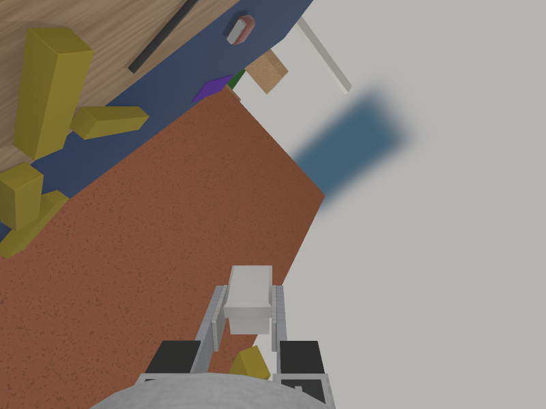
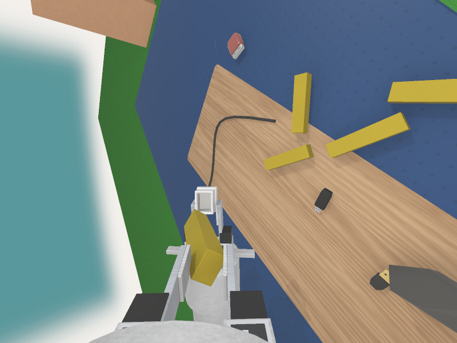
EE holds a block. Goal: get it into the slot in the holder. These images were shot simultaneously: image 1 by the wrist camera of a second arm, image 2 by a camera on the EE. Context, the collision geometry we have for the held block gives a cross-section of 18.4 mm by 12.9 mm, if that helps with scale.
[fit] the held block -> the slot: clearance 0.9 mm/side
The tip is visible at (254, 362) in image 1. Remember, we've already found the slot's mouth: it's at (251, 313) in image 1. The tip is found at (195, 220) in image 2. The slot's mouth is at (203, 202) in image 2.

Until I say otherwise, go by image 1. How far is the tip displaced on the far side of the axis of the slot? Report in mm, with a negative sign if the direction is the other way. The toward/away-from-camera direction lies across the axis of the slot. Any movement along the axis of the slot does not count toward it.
-8.8
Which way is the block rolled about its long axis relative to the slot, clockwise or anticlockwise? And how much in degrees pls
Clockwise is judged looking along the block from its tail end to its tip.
clockwise, 31 degrees
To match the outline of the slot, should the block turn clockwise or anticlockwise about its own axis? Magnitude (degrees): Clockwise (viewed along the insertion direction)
anticlockwise, 31 degrees
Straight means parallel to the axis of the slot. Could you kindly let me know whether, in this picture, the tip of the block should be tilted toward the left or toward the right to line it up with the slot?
The tip should be tilted toward the left.
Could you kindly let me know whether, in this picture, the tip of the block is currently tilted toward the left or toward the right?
The tip is tilted toward the right.
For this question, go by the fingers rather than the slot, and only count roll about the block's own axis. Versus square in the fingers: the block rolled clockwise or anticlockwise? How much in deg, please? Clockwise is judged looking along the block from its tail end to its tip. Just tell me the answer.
clockwise, 32 degrees
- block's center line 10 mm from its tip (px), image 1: (249, 372)
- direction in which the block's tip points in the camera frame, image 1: [0.35, -0.84, -0.41]
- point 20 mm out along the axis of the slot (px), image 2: (199, 207)
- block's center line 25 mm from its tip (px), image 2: (198, 230)
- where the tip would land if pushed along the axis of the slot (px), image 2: (202, 210)
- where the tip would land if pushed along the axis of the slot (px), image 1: (252, 327)
